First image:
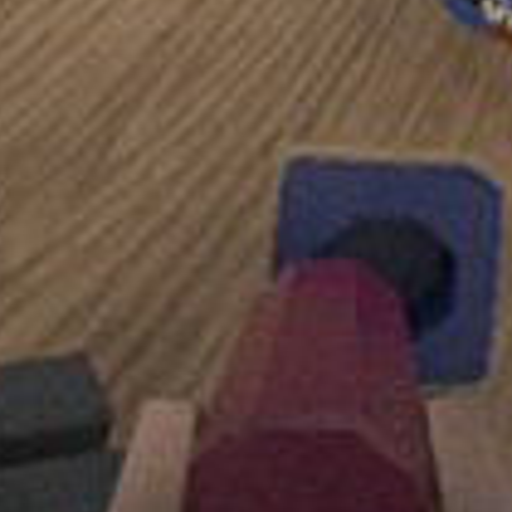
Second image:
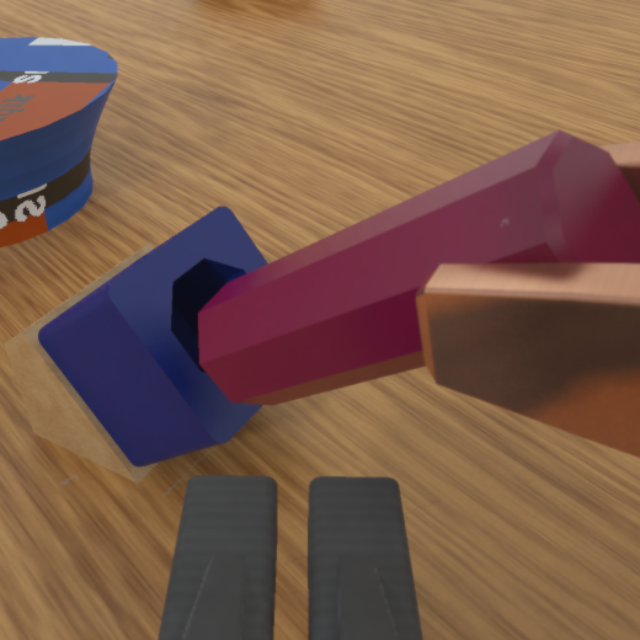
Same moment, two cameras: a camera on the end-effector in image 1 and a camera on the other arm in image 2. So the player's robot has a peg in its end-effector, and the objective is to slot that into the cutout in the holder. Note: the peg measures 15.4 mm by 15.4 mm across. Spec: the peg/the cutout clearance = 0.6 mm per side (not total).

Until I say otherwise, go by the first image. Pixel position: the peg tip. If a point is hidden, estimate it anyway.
[326, 322]

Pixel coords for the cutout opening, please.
[384, 283]

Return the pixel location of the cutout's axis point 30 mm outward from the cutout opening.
[403, 348]

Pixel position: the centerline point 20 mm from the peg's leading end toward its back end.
[321, 377]

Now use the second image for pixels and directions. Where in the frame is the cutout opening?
[223, 318]

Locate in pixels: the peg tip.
[245, 345]

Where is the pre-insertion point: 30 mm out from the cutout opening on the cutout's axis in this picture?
[372, 246]

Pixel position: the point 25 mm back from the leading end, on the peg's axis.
[383, 296]

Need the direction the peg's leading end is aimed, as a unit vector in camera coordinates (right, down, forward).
[-0.64, 0.24, 0.73]

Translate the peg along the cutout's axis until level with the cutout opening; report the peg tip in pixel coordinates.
[208, 361]

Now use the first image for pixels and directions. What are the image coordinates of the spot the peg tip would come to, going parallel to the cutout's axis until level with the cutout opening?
[326, 305]

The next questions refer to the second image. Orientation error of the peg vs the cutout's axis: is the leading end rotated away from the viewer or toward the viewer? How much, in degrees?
away, 1°

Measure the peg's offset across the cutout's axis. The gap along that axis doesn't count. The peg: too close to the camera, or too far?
Too close

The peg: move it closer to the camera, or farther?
Farther

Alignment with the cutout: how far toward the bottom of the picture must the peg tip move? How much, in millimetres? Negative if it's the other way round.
-4.5

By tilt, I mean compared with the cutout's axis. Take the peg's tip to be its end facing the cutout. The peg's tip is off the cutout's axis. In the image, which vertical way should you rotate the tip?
Down

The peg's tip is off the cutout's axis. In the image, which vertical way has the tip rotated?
Up

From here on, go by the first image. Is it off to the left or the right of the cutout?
left

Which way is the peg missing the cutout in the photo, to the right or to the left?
It's missing it to the left.
